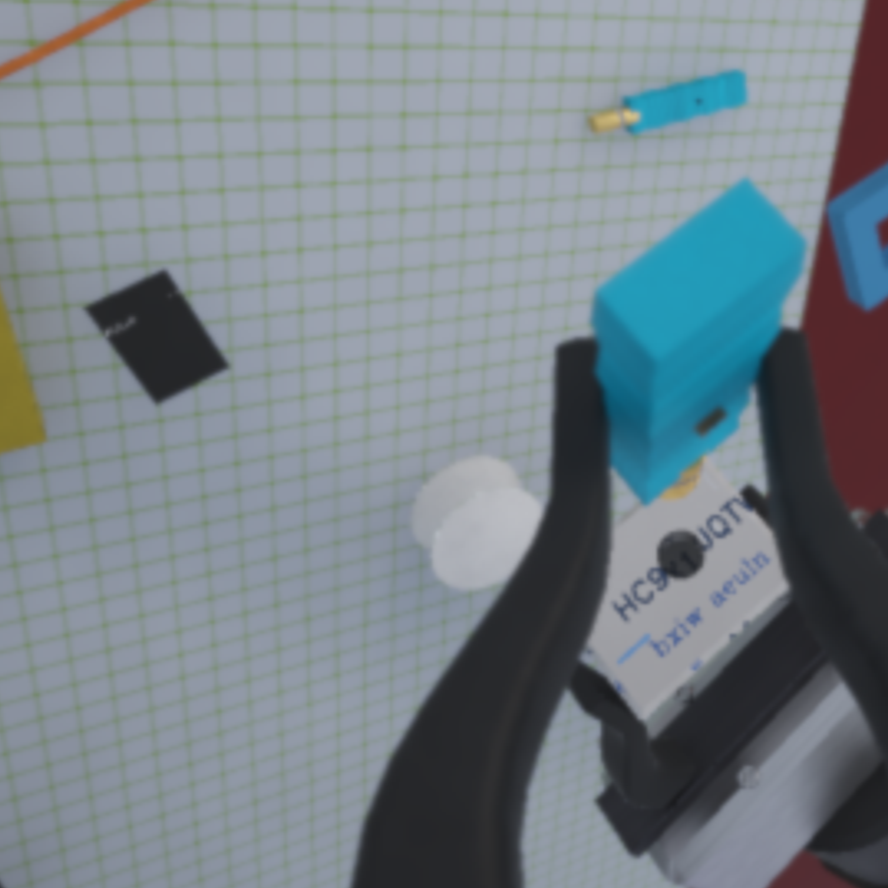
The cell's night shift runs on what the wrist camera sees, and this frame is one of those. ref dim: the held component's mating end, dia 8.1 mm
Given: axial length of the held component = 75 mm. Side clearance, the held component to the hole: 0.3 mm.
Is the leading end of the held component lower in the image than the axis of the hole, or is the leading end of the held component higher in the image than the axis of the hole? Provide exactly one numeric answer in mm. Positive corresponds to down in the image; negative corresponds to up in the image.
-6
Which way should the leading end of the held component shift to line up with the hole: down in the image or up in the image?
down
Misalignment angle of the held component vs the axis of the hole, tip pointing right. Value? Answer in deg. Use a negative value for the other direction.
-2
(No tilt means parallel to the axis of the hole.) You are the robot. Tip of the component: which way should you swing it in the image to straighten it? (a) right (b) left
a
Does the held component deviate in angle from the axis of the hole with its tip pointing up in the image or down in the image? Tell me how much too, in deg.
0 deg
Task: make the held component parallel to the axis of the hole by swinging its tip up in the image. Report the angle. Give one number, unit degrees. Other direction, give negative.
0
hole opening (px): (680, 554)
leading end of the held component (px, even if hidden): (670, 471)
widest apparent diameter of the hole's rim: 50 px
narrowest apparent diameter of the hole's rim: 48 px
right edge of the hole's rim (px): (705, 554)
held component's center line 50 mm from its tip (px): (686, 366)
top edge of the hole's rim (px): (681, 529)
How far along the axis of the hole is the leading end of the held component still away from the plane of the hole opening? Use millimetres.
Hard to tell from nearly end-on: about 48 to 68 mm. A side view would settle it.
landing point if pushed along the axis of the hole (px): (673, 523)
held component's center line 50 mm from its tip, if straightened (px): (663, 368)
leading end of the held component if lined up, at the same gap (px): (680, 512)
